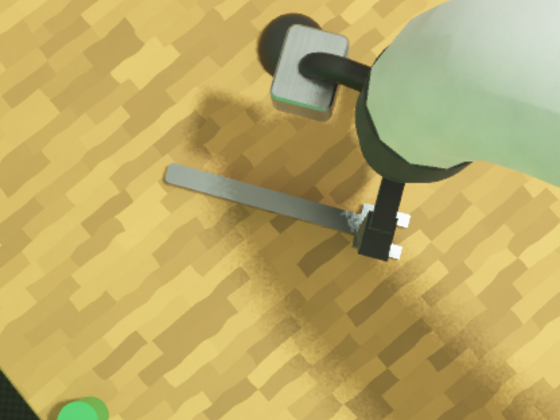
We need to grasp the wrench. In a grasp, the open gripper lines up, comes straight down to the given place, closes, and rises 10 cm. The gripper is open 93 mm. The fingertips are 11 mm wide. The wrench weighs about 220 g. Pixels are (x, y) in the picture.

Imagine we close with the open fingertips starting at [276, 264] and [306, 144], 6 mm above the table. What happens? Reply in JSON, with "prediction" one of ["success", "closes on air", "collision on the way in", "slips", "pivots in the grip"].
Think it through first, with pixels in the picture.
Way in: clear.
The fingers overlap it by 3 mm from their tips.
Width at the pads: 15 mm
Once gripped, the pads press on it head-on.
Weight: about 220 g
Center of mass: [295, 208], 4 mm horizontally from the middle of where it's gripped
The pads can hold that.
Answer: {"prediction": "success"}
